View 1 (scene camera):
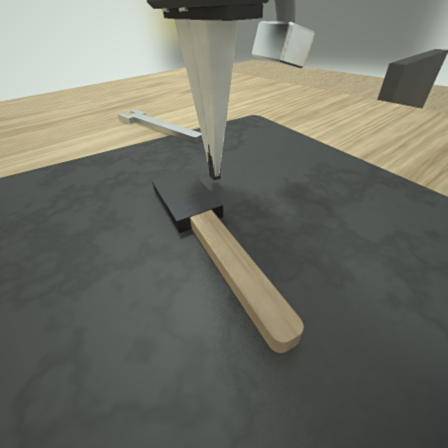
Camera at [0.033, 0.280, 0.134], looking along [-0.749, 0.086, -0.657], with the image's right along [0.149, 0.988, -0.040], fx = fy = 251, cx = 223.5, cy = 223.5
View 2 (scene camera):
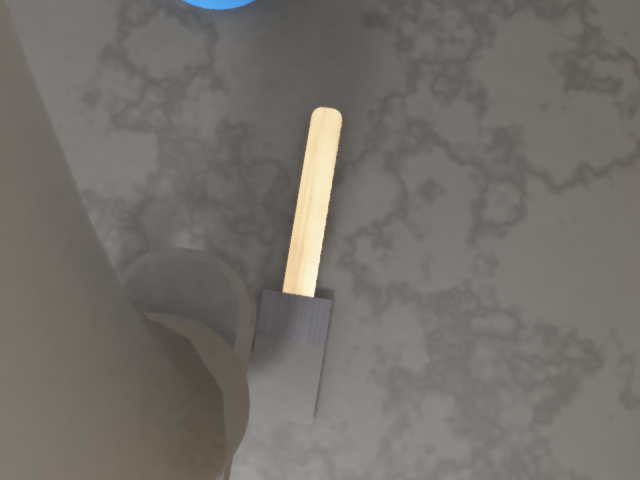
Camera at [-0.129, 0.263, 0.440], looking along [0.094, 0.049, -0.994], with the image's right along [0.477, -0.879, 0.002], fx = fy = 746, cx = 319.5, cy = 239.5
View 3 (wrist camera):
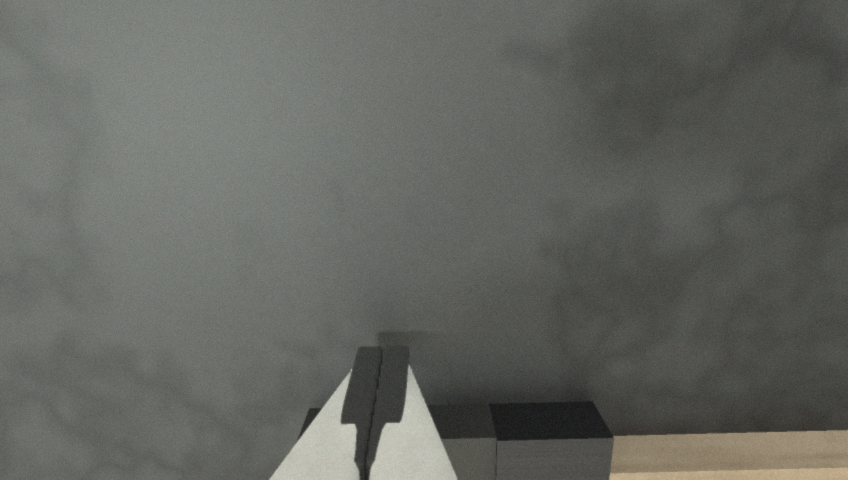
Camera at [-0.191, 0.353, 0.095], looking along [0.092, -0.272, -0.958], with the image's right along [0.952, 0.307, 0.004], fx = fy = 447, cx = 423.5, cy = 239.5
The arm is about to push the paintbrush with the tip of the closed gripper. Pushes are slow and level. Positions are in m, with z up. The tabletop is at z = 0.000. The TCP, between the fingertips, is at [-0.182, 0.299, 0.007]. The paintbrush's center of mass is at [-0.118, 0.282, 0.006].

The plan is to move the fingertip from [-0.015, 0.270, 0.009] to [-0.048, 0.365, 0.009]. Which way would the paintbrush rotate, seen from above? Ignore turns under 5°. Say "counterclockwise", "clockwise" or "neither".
counterclockwise
